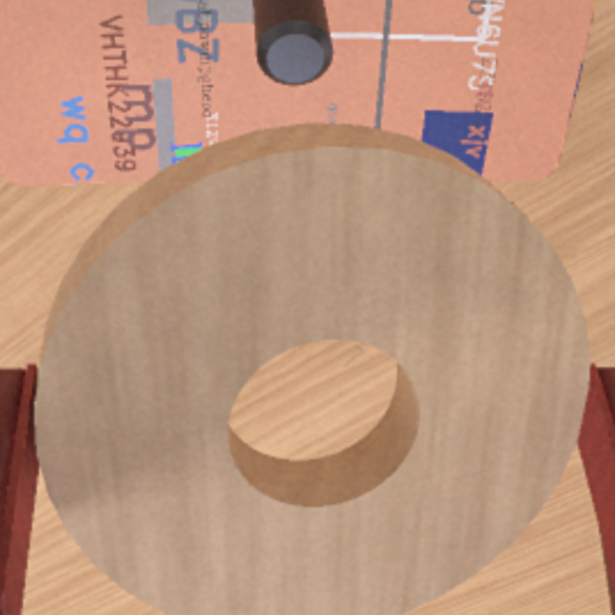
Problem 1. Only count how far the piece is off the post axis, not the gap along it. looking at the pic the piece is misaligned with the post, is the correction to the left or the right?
to the right

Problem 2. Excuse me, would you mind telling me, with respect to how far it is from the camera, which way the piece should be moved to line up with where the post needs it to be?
Nearer the camera

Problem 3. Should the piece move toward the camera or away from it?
toward

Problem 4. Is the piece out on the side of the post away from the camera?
Yes

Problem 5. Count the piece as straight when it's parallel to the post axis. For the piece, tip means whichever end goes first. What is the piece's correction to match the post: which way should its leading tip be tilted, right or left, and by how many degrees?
Right, 9 degrees

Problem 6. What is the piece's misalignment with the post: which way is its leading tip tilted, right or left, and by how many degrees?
Left, 9 degrees

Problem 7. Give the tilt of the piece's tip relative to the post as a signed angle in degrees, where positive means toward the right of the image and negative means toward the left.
-9°

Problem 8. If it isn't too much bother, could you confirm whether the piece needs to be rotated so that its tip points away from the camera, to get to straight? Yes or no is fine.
No
